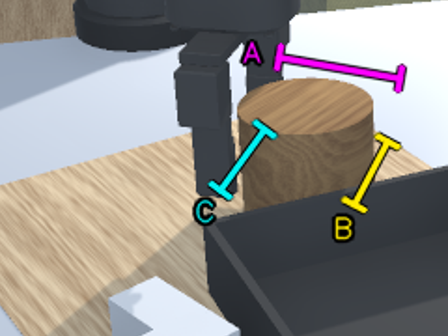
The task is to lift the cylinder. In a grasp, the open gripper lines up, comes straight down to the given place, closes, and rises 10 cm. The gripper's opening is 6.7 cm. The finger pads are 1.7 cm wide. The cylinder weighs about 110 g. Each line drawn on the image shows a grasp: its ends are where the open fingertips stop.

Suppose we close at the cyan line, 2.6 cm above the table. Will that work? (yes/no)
no
